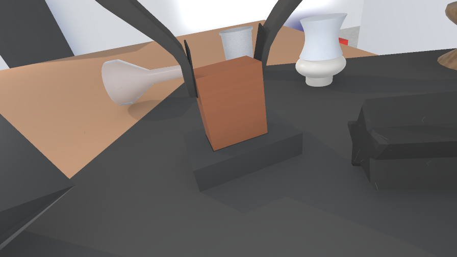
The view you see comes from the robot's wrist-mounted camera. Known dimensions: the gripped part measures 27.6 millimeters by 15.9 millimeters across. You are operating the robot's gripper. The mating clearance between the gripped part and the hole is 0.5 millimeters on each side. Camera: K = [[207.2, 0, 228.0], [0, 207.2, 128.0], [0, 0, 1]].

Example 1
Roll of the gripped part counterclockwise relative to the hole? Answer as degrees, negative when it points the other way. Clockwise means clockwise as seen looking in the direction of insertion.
0

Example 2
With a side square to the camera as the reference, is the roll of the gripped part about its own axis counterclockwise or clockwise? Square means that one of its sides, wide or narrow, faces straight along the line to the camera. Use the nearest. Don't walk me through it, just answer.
counterclockwise

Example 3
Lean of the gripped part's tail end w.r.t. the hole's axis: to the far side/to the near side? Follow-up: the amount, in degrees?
0°

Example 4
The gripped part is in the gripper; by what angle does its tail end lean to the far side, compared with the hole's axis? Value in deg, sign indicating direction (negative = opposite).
0
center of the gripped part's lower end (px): (235, 133)
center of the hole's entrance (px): (235, 133)
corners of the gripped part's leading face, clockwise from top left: (206, 134), (253, 119), (267, 132), (213, 150)
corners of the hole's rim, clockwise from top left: (205, 134), (254, 118), (268, 133), (213, 152)
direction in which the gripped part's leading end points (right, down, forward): [0.17, 0.84, 0.51]

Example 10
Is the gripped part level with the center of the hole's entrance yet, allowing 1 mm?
yes
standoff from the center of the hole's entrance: 0.01 cm
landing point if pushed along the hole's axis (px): (235, 133)
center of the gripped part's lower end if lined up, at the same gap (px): (235, 133)
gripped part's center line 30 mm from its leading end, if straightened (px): (225, 76)
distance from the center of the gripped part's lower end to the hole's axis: 0.00 cm
